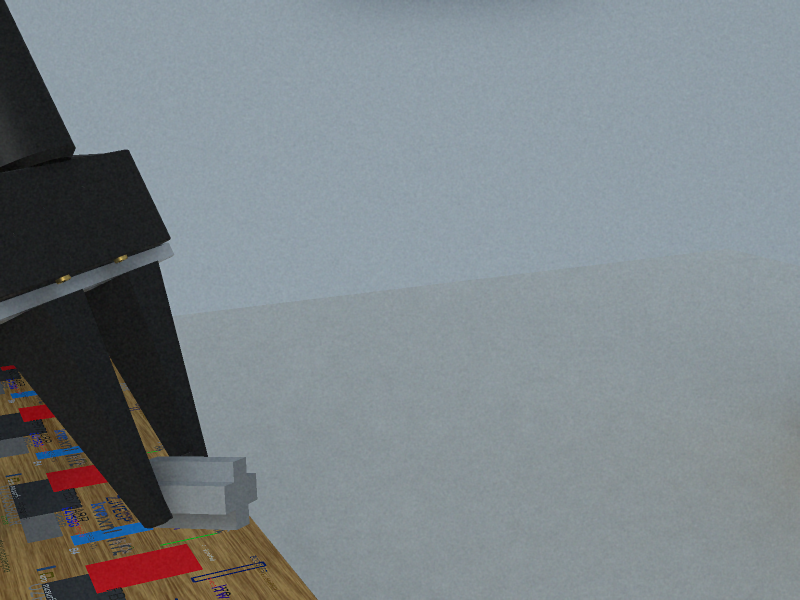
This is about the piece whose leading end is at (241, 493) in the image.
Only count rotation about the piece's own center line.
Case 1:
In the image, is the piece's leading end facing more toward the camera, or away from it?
toward

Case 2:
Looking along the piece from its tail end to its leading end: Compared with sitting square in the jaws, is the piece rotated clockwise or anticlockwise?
anticlockwise

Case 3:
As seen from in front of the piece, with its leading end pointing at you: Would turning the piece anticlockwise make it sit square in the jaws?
yes
